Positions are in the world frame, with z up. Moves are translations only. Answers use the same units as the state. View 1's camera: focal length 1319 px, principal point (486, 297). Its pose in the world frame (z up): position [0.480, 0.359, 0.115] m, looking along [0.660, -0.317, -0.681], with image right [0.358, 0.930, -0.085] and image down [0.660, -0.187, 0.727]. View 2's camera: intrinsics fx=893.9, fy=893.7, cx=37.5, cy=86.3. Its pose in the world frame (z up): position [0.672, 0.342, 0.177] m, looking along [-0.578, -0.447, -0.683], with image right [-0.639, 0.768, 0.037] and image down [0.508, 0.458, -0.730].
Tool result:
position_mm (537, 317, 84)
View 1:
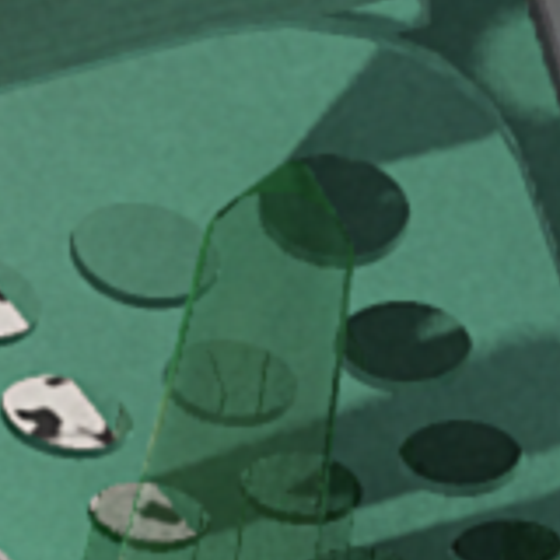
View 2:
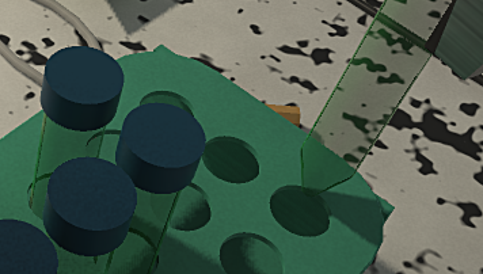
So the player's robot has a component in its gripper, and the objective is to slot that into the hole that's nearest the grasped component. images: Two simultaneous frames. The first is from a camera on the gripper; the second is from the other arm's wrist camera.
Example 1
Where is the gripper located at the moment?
(537, 317, 84)
